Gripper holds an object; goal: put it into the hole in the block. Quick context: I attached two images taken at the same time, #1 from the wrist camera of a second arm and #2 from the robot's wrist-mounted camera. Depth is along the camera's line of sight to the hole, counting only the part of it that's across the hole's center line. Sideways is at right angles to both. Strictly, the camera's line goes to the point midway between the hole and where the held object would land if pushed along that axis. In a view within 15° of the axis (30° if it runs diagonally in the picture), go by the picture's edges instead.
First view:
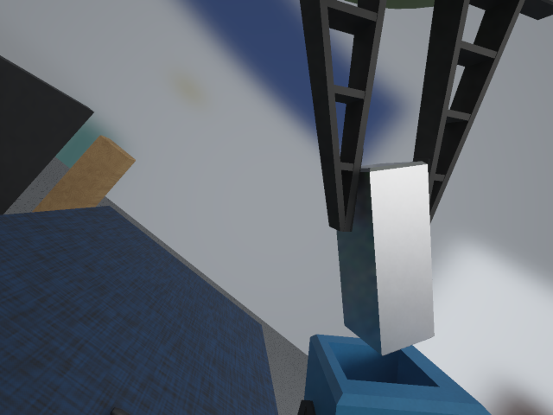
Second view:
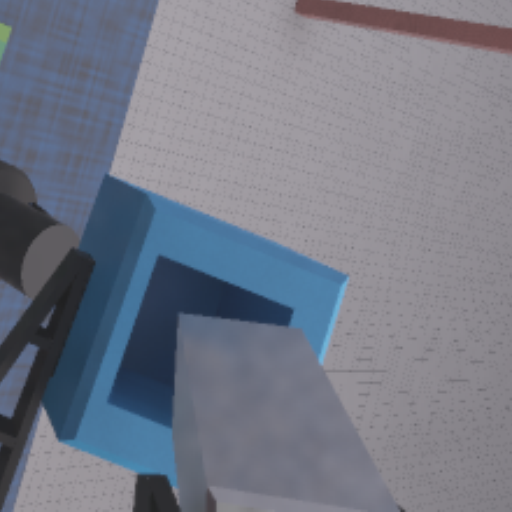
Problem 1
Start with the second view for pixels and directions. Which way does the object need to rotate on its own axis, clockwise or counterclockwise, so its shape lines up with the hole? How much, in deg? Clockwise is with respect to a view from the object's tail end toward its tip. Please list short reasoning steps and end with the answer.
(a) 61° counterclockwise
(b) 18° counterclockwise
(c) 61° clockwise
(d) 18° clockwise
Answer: Across its tip, its midline runs from [180, 371] to [291, 386]
Matched to the hole, that would run from [184, 354] to [287, 402]
So it's rolled about 18° counterclockwise
Answer: d

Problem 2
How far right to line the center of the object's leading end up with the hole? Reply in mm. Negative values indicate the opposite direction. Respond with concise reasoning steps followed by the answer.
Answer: Tip at [235, 378], hole at [202, 355]
Gap along the axis ≈ 8.6 mm
Pushed straight in, it lands at [214, 359]
Its miss has a component of 12.8 px right
Scale that way ≈ 5.95 px/mm
Offset = 12.8 / 5.95 = 2.2 mm
Answer: -2.2

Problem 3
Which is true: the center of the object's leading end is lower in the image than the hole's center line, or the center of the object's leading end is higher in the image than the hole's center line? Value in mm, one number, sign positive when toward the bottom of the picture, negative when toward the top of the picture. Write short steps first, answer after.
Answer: Tip at [235, 378], hole at [202, 355]
Gap along the axis ≈ 8.6 mm
Pushed straight in, it lands at [214, 359]
Its miss has a component of 5.0 px toward the bottom of the picture
Scale that way ≈ 6.46 px/mm
Offset = 5.0 / 6.46 = 0.8 mm
Answer: 0.8

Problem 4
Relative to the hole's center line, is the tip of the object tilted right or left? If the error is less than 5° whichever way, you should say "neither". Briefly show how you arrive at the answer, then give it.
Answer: Tip at [235, 378]
30 mm back along its center line: [266, 486]
If it were straight, that would be at [333, 468]
The difference has a component of 63.0 px left
At about 8.11 px/mm, that's 63.0 / 8.11 = 7.8 mm
Its tail end leans asin(7.8 / 30) = 15° that way, so its tip points right
Answer: Right

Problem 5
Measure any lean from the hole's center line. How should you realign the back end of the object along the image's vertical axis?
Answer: Tilt it up

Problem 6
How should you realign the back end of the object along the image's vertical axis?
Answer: Tilt it up

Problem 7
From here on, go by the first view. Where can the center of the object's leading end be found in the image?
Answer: [386, 333]

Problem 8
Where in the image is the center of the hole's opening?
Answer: [377, 361]

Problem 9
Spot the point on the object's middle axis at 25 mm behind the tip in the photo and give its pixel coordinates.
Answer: [381, 253]

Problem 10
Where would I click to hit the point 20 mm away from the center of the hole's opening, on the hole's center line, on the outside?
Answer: [383, 294]

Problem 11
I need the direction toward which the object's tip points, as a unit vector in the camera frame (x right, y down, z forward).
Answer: [0.11, 0.98, 0.14]

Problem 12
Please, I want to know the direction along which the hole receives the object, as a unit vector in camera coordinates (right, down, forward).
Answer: [-0.10, 0.99, -0.03]

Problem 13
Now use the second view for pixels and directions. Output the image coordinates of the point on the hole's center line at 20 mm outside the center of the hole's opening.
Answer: [251, 402]

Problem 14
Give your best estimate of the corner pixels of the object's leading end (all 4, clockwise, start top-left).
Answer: [183, 317], [293, 331], [288, 441], [178, 425]

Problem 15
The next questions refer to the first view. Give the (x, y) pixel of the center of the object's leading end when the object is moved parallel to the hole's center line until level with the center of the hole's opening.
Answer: [384, 362]

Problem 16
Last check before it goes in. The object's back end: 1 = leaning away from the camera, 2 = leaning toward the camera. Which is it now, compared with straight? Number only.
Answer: 2

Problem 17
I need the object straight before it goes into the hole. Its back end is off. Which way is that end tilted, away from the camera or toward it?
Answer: Toward the camera.

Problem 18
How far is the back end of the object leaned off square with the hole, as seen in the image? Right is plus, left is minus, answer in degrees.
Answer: -8°
